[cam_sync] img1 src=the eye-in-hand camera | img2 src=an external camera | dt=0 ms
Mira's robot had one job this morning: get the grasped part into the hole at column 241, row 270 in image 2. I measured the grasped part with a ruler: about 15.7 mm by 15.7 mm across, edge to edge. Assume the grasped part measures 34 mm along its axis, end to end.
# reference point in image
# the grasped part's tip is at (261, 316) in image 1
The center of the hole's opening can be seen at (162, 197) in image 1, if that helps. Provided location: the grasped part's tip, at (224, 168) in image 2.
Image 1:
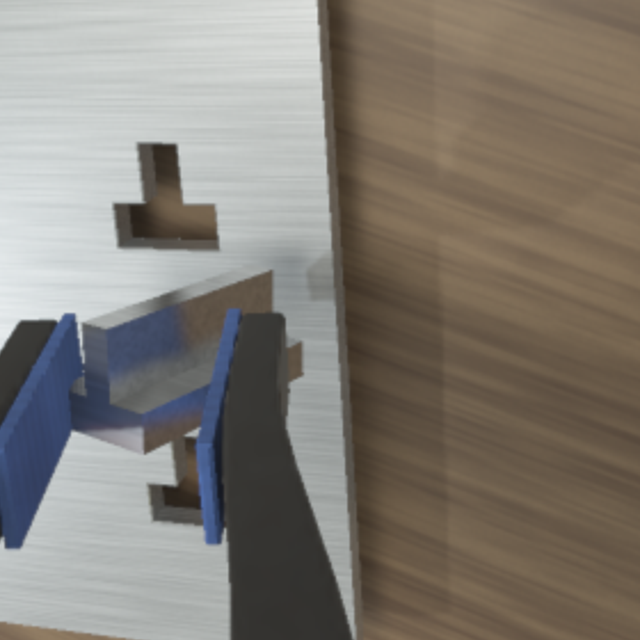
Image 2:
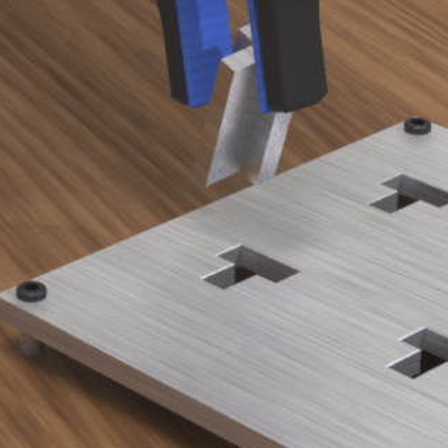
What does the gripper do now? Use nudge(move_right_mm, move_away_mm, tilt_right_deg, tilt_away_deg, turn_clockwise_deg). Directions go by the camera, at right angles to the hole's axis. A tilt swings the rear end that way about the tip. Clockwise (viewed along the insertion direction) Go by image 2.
nudge(4.0, -24.7, -10, 18, -1)
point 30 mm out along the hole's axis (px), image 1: (75, 257)
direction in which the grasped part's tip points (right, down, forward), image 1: [0.58, -0.21, 0.79]
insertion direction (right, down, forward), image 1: [0.26, -0.32, 0.91]
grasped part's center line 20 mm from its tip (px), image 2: (242, 101)
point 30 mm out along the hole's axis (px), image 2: (243, 142)
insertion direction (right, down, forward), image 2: [0.03, 0.89, 0.45]
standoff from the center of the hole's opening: 12.6 mm
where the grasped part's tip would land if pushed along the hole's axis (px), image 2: (224, 219)
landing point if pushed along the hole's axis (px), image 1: (286, 287)
